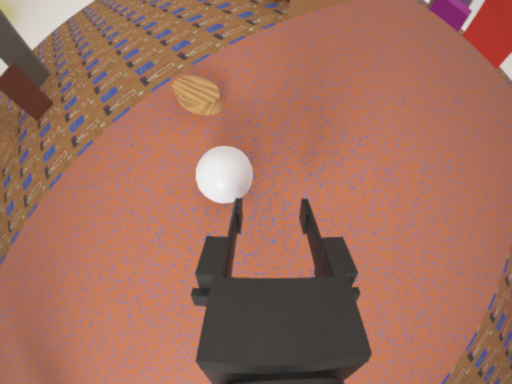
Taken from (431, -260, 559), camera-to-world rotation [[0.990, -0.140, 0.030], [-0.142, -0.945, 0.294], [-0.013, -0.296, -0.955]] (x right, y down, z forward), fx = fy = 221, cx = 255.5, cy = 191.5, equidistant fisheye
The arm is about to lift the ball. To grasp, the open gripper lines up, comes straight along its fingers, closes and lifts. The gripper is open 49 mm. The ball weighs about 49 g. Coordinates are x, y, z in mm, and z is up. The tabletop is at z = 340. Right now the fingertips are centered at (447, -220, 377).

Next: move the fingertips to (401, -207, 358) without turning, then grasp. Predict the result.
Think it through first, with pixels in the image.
Open fingertips: (195, 205) and (245, 206)
Their height above the table: 18 mm
Way in: clear.
The fingers overlap it by 7 mm from their tips.
They only catch its edge, so the first finger pushes it aside.
Answer: A finger catches its edge, and pushes it aside.

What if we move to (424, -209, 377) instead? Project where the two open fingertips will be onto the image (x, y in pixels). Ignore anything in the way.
(213, 199) and (270, 200)

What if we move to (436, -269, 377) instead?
(236, 267) and (296, 267)

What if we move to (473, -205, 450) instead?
(275, 146) and (356, 150)

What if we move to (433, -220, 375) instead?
(226, 210) and (283, 211)
